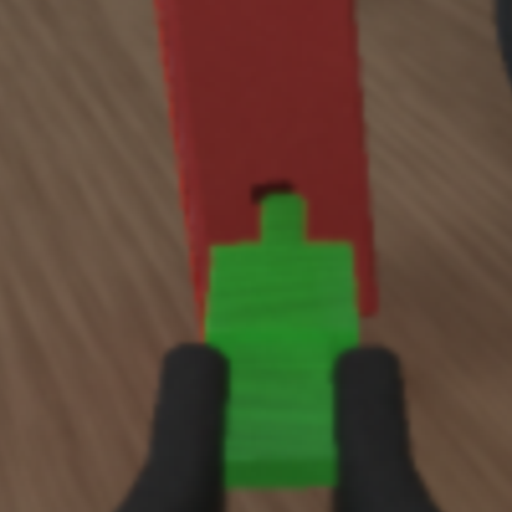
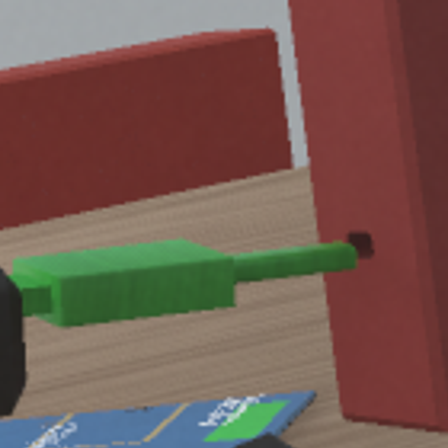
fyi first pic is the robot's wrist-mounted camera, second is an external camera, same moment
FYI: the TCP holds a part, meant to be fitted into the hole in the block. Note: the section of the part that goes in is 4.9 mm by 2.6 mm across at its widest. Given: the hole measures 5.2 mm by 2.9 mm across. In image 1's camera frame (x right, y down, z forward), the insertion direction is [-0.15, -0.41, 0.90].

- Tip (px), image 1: (284, 205)
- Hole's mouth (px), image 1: (272, 193)
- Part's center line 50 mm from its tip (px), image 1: (280, 447)
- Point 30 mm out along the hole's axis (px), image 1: (312, 323)
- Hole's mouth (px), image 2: (360, 245)
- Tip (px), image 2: (348, 255)
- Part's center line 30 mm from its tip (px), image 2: (77, 288)
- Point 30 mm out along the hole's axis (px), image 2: (109, 293)
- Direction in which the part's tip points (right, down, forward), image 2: [0.96, -0.10, 0.27]
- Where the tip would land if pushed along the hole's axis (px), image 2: (365, 252)
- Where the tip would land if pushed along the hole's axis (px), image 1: (281, 196)

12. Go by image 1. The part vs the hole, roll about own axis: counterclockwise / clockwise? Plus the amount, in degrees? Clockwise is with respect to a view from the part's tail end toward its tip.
Unclear from this view: probably between 27° clockwise and 2° counterclockwise. I'd look again from closer, or from another side.

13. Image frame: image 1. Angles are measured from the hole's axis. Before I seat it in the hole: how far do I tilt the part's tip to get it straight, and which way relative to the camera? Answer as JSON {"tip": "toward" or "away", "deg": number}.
{"tip": "toward", "deg": 4}

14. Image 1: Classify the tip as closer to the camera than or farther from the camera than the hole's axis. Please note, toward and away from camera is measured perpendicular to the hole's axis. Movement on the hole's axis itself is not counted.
Farther

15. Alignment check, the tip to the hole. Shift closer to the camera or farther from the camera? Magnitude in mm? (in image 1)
Closer, 1 mm

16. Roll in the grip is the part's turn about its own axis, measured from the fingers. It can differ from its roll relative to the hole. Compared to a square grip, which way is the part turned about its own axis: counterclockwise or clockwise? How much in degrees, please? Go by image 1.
Can't tell exactly from this view: somewhere between 5° clockwise and 24° counterclockwise. A closer look or another angle would help.

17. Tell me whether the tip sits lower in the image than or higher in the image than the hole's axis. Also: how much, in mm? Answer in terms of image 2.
Lower, 1 mm

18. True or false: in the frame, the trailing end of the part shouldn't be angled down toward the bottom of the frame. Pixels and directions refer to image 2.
False
